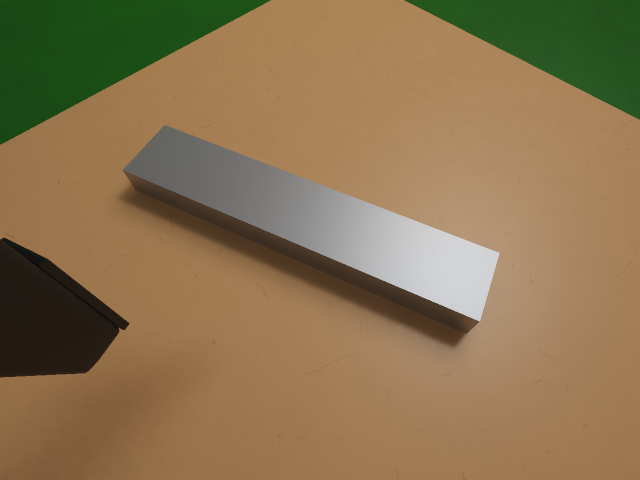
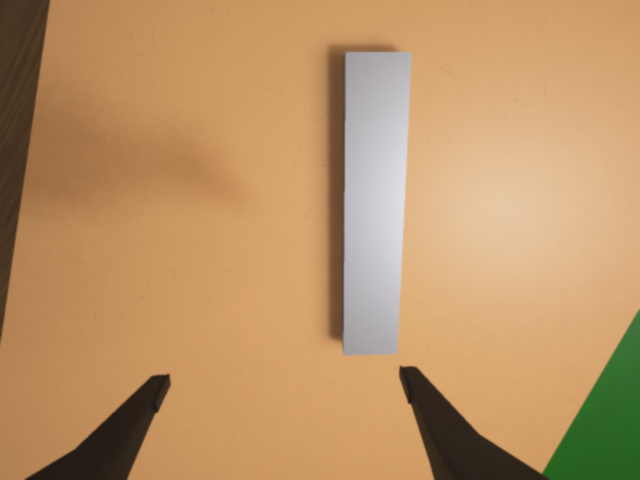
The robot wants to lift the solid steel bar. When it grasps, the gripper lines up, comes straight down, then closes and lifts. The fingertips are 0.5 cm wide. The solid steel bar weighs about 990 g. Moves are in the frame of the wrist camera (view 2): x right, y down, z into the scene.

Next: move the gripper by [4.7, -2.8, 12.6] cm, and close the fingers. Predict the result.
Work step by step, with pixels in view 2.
Open fingertips: [305, 277] and [436, 274]
Their height above the table: 1.1 cm
Way in: clear.
The fingers overlap it by 0.7 cm from their tips.
Width at the pads: 3.6 cm
Once gripped, the pads press on it head-on.
Weight: about 990 g
Center of mass: [372, 215], 4.1 cm horizontally from the middle of where it's gripped
That's more twist than the pads can resist.
Answer: It swings in the fingers, since they grip too far from its center of mass.
